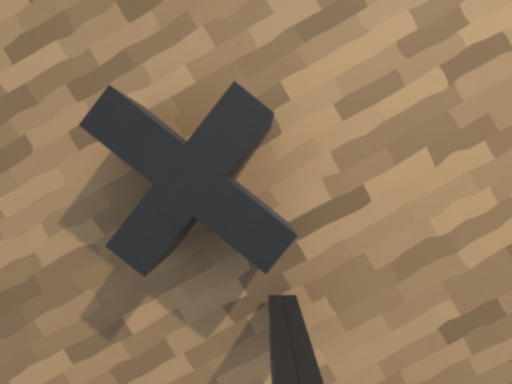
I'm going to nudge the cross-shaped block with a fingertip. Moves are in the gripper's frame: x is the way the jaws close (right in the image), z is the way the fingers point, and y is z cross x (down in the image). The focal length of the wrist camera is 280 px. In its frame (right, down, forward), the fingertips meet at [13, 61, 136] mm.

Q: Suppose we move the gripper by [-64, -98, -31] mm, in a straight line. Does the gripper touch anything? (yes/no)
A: yes

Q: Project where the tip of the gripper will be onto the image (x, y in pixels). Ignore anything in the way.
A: [111, 94]
